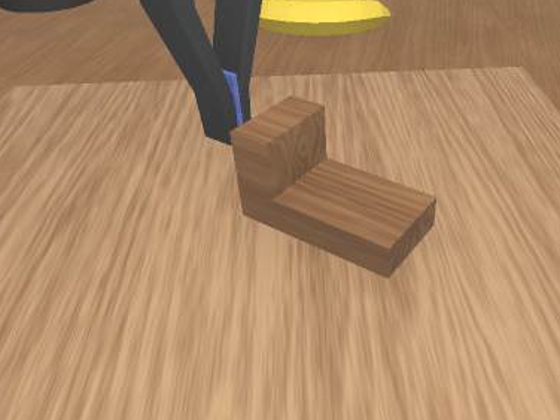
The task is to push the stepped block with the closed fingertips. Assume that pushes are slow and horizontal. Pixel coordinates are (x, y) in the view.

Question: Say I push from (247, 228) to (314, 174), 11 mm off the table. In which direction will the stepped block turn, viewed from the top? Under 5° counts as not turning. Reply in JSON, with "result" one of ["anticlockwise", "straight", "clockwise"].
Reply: {"result": "clockwise"}
